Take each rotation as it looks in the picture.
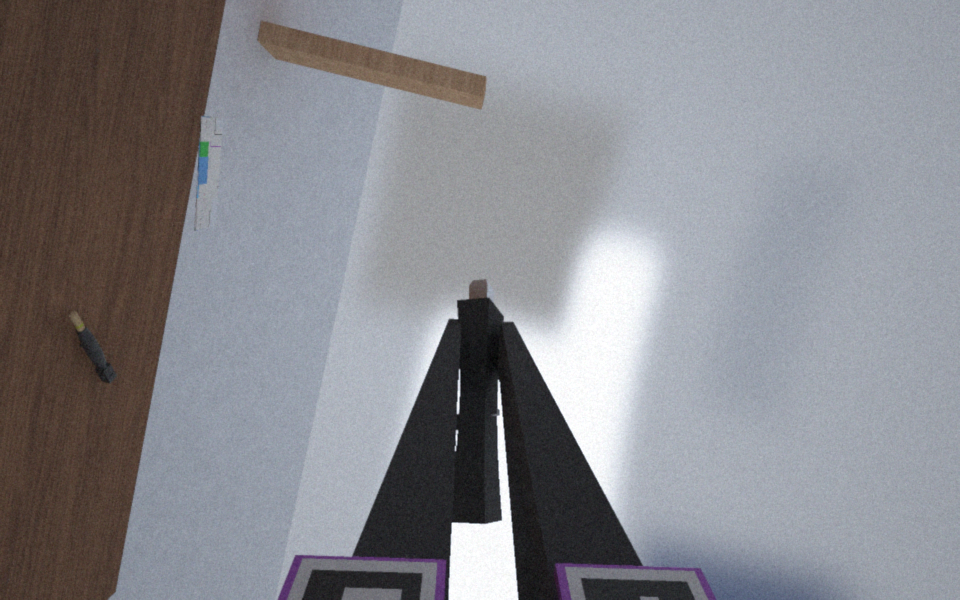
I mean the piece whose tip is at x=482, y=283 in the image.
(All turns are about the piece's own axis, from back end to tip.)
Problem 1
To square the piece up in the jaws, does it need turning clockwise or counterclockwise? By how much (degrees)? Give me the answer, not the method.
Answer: 20 degrees clockwise
